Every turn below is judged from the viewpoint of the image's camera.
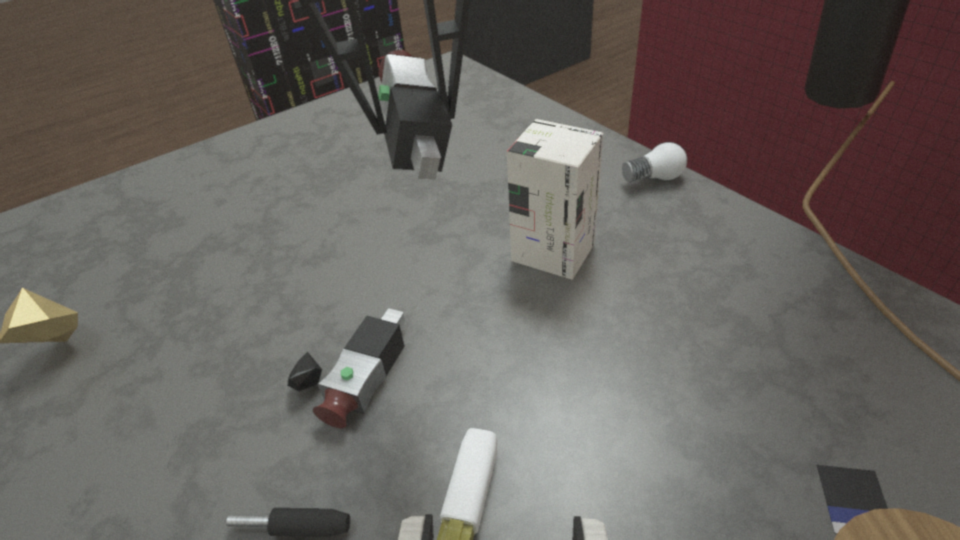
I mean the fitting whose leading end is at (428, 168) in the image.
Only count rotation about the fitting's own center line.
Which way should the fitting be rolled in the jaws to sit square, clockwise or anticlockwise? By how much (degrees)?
Anticlockwise, 19 deg

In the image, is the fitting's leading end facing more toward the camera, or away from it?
Toward
